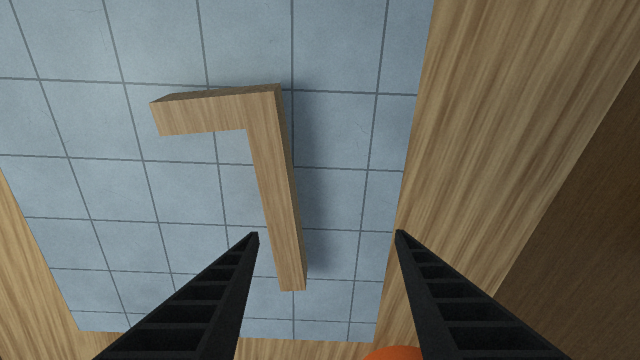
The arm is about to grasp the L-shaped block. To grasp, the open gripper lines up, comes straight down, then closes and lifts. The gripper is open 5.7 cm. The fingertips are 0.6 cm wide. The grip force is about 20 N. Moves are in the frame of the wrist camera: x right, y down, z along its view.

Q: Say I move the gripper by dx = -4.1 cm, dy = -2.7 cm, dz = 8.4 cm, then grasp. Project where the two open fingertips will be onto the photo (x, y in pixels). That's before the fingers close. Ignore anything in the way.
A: (225, 176) and (306, 174)

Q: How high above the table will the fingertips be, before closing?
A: 2.0 cm

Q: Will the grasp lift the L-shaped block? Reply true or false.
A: true
